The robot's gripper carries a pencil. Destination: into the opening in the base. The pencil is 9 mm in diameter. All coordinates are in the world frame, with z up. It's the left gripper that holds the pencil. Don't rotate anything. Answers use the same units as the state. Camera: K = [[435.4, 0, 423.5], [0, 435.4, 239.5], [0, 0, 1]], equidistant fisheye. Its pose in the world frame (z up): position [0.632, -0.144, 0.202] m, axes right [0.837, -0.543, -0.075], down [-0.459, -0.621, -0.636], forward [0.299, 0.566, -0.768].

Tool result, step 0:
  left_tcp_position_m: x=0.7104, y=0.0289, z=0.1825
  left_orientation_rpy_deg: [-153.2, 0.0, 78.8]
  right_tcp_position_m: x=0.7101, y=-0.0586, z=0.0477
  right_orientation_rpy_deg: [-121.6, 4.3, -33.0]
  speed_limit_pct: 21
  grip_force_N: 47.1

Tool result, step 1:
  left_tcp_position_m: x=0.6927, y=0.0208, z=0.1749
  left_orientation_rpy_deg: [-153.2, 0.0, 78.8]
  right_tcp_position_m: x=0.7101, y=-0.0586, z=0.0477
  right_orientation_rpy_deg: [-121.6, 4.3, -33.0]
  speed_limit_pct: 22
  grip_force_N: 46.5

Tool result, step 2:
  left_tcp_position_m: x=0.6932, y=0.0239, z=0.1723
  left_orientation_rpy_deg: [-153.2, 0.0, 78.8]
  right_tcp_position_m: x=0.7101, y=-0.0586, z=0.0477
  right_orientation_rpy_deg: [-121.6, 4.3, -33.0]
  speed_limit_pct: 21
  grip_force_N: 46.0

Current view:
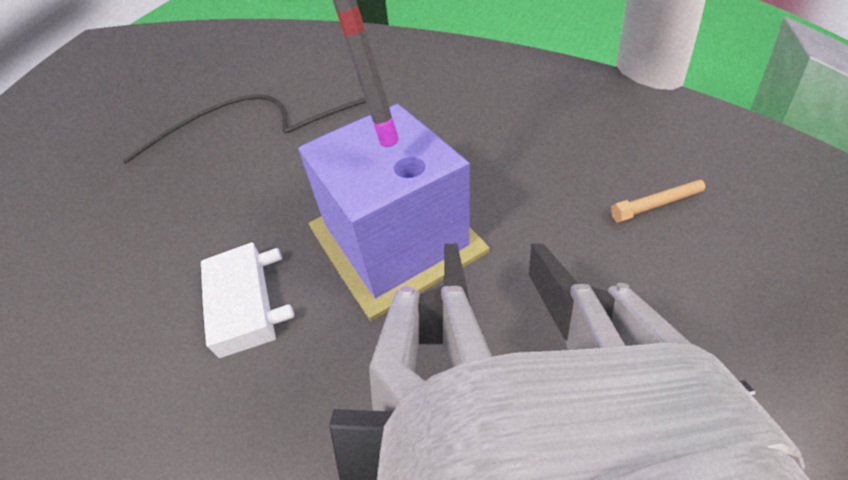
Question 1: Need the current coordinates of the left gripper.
x=0.6932, y=0.0239, z=0.1723
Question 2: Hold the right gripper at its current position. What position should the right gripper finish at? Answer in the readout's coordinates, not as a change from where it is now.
x=0.7101, y=-0.0586, z=0.0477
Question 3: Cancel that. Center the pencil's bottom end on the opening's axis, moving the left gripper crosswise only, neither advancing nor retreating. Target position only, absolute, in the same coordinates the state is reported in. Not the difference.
x=0.6985, y=0.0183, z=0.1723
